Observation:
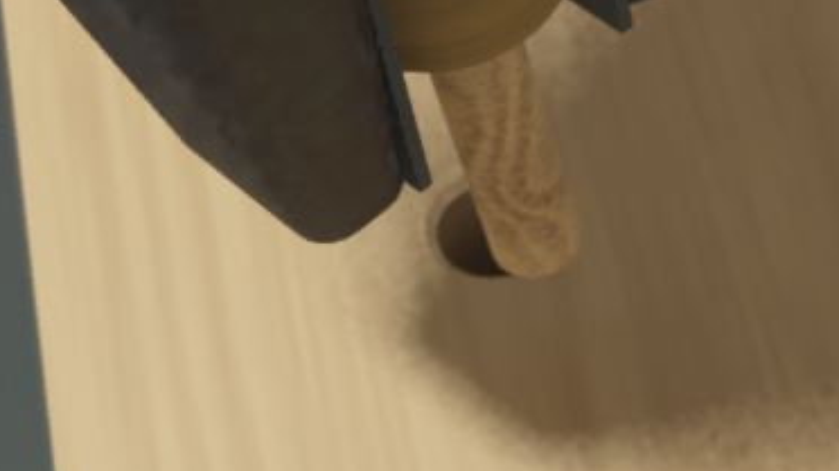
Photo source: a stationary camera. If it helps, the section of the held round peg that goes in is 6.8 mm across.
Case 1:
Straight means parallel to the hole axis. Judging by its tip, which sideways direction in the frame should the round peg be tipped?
Left
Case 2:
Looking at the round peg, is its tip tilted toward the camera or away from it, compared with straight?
toward
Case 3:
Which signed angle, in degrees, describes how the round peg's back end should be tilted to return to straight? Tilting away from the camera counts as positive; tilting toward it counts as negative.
-2°
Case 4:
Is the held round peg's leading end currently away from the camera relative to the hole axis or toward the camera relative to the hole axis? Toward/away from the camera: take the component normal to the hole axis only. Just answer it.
toward
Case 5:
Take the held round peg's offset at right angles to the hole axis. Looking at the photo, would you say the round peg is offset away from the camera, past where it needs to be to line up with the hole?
No
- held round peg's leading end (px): [536, 238]
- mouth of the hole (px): [491, 224]
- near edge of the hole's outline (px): [496, 271]
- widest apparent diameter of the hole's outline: 113 px
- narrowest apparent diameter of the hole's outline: 92 px
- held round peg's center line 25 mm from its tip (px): [465, 24]
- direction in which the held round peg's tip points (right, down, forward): [0.20, 0.64, 0.74]
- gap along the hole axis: 8.5 mm
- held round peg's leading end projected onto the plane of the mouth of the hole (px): [542, 302]
